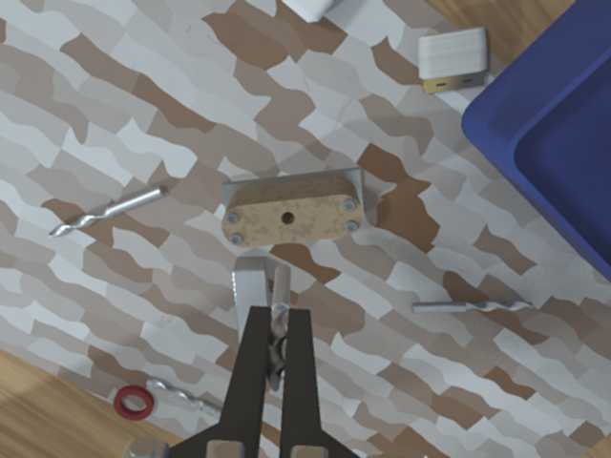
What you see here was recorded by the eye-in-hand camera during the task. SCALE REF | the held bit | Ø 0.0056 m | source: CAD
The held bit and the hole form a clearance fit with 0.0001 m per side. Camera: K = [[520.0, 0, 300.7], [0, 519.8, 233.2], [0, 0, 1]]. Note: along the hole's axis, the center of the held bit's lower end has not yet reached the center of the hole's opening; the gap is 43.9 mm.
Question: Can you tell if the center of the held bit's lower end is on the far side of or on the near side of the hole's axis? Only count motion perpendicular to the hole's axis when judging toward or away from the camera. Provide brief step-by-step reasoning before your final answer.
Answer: Leading end at [283, 270], hole at [288, 218]
Gap along the axis ≈ 43.9 mm
Pushed straight in, it lands at [287, 224]
Its miss has a component of 5.9 px to the far side
Scale that way ≈ 2.13 px/mm
Offset = 5.9 / 2.13 = 2.8 mm
Answer: far side

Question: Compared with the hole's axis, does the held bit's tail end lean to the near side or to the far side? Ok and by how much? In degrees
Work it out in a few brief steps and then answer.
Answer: Leading end at [283, 270]
50 mm back along its center line: [277, 352]
If it were straight, that would be at [276, 354]
The difference has a component of 2.1 px to the near side
At about 3.05 px/mm, that's 2.1 / 3.05 = 0.7 mm
Its tail end leans asin(0.7 / 50) = 1° that way, so its leading end points to the far side
Answer: 1° to the near side
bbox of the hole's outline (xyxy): [281, 212, 294, 224]
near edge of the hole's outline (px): [288, 212]
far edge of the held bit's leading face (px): [283, 275]
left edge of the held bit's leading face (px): [277, 269]
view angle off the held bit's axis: 27°
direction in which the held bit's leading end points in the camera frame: [0.00, -0.38, 0.92]
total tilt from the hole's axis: 1°
